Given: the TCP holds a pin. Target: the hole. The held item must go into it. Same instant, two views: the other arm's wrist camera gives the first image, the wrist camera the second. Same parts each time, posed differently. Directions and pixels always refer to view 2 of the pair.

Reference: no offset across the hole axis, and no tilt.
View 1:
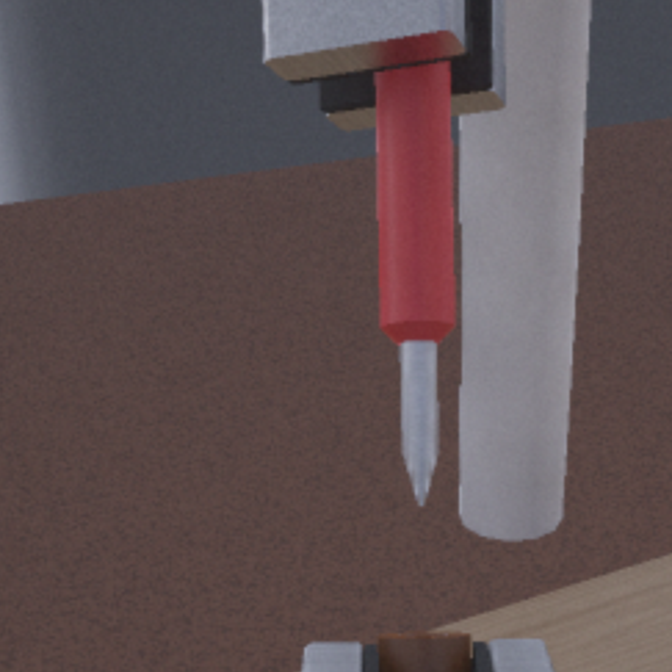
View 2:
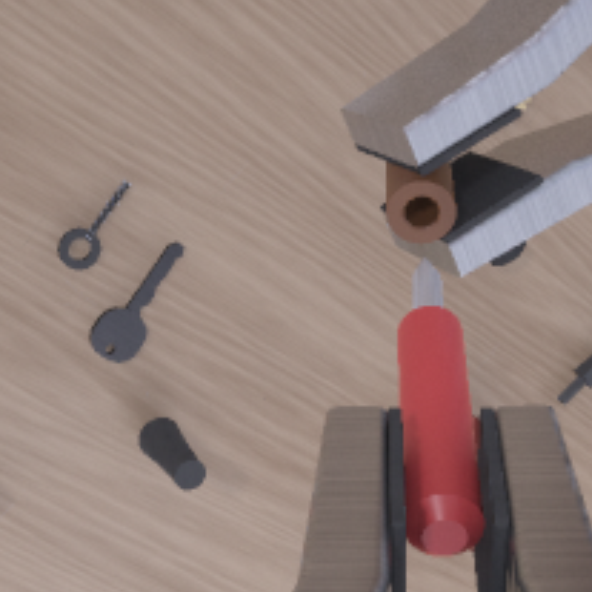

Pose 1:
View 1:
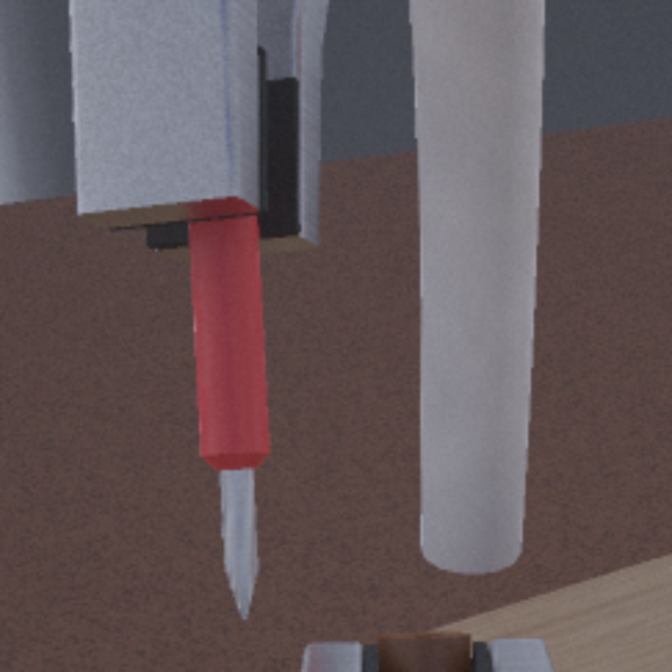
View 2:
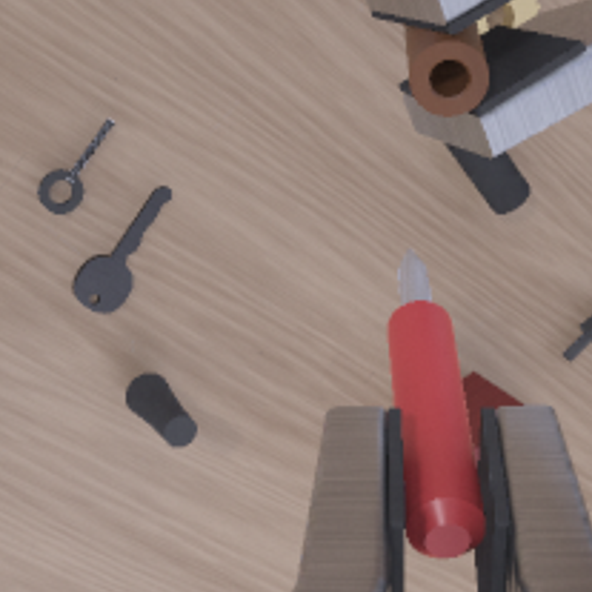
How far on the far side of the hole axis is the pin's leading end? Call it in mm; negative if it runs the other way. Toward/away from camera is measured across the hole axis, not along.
25.7
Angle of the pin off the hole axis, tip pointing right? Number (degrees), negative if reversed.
-1
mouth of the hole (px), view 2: [449, 79]
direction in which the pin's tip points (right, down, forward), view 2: [-0.05, -0.55, 0.83]

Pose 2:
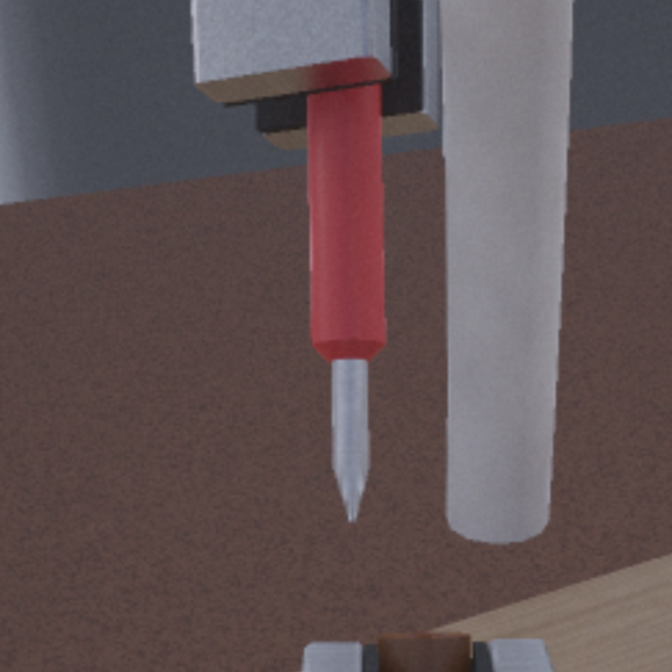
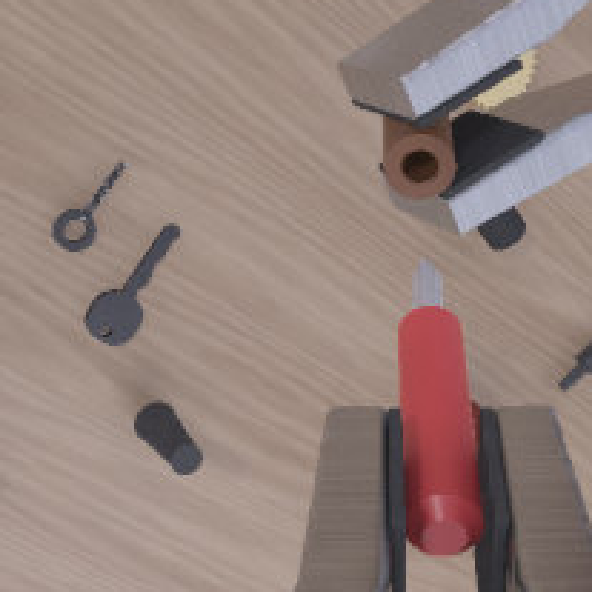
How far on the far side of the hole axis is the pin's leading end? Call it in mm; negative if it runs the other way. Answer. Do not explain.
8.8
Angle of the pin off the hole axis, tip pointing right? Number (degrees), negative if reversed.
0
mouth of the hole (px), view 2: [419, 167]
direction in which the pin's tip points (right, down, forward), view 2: [-0.01, -0.52, 0.85]
